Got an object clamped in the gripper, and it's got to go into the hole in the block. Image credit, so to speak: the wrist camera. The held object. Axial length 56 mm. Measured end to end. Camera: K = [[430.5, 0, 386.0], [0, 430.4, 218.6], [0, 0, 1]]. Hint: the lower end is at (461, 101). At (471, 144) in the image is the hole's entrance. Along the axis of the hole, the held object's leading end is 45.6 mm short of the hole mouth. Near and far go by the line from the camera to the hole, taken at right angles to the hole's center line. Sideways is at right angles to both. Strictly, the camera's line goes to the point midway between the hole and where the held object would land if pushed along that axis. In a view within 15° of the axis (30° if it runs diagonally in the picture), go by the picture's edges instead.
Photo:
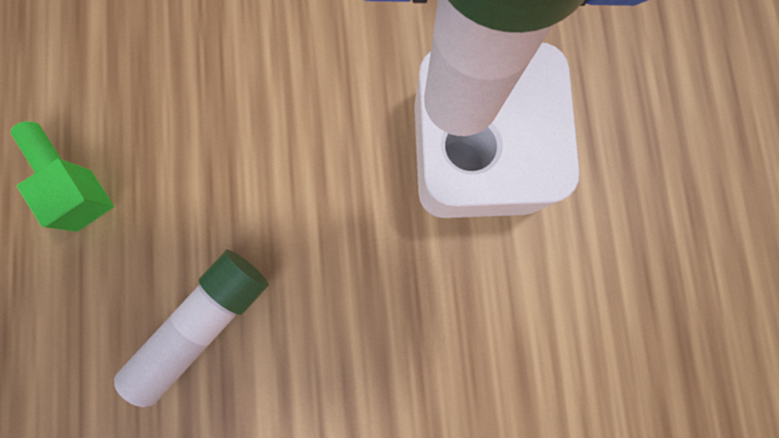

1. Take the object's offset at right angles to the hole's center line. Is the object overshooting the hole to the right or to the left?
left
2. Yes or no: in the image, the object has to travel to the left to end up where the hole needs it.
No
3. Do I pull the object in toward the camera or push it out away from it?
Push it out away from the camera, 9 mm.
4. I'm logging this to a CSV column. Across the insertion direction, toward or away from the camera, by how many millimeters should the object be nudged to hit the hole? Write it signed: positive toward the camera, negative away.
-9
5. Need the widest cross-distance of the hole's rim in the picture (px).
53 px
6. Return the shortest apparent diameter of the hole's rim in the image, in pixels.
51 px
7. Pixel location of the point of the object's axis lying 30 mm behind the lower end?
(490, 20)
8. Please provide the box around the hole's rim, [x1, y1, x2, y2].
[445, 119, 498, 170]
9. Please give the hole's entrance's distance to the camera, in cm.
14.5 cm
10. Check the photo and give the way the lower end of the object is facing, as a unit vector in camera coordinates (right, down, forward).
[0.02, 0.13, 0.99]
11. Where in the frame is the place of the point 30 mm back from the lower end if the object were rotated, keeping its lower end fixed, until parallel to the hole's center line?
(494, 20)
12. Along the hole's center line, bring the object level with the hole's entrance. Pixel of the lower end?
(437, 157)
